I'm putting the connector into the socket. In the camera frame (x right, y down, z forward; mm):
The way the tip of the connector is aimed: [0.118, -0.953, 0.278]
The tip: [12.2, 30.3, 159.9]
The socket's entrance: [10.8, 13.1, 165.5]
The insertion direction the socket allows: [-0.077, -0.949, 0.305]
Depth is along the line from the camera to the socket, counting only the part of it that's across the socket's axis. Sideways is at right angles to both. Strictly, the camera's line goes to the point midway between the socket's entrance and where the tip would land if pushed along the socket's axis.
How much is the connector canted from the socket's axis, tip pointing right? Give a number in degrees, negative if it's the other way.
+11

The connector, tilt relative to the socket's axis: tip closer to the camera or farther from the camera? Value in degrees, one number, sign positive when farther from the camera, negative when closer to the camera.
-1

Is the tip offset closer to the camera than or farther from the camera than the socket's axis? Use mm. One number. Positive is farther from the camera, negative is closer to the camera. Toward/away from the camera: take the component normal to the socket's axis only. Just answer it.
-0.1
